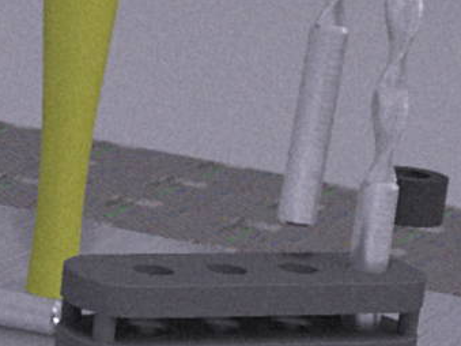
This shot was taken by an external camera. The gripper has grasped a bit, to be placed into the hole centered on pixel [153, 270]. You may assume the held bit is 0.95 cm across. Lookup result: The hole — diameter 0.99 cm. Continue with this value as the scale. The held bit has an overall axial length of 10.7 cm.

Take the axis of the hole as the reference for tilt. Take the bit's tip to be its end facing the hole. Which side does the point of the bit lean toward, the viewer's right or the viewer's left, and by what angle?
The viewer's left, 2°
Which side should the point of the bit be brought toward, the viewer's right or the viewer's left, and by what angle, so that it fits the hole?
The viewer's right, 2°
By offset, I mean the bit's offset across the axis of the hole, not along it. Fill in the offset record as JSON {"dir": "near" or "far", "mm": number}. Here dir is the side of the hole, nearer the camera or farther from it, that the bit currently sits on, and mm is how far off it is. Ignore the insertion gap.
{"dir": "far", "mm": 28.2}
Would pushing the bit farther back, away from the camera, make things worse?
Yes
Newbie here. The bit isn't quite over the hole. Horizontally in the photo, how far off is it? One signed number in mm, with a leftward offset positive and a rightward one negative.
-32.3 mm
